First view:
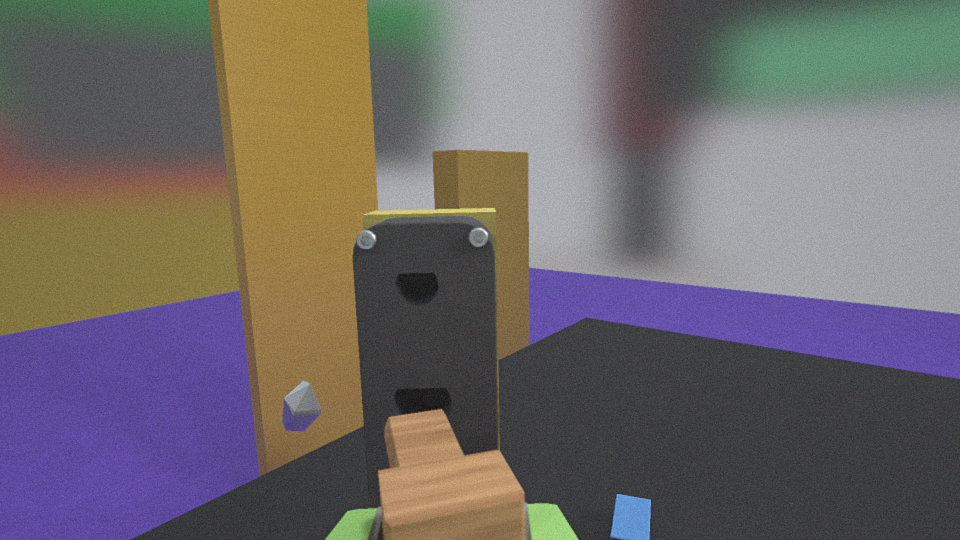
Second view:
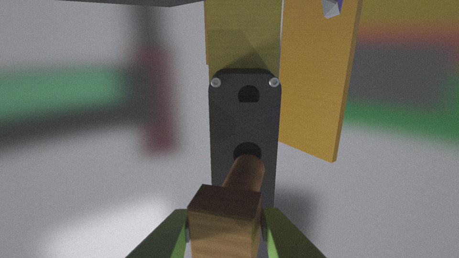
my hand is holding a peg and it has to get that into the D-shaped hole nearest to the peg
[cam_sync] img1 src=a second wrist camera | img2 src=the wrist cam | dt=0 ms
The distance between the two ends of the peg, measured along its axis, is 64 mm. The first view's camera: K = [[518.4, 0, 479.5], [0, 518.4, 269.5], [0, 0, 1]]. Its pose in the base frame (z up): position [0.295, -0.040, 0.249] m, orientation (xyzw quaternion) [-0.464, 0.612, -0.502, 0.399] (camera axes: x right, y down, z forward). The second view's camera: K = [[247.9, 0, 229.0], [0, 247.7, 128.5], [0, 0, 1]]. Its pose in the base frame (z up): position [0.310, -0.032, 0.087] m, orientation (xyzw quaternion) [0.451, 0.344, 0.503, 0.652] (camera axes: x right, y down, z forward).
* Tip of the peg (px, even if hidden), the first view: (416, 428)
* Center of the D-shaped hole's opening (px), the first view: (422, 404)
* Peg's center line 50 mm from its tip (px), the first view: (447, 527)
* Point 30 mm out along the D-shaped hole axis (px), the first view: (411, 447)
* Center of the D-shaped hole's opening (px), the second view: (247, 155)
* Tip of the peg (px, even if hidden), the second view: (249, 167)
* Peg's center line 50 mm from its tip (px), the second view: (228, 219)
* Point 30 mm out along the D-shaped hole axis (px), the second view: (250, 177)
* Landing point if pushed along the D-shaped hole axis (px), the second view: (247, 155)
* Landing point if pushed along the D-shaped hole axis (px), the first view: (422, 404)
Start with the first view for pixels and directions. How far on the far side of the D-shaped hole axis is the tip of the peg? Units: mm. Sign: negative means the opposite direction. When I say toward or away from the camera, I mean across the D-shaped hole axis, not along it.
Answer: 0.0
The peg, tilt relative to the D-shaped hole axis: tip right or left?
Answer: Left
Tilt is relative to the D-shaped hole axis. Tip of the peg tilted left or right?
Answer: Left
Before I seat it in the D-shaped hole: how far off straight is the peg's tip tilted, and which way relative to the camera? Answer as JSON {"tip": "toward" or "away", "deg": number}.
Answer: {"tip": "away", "deg": 4}
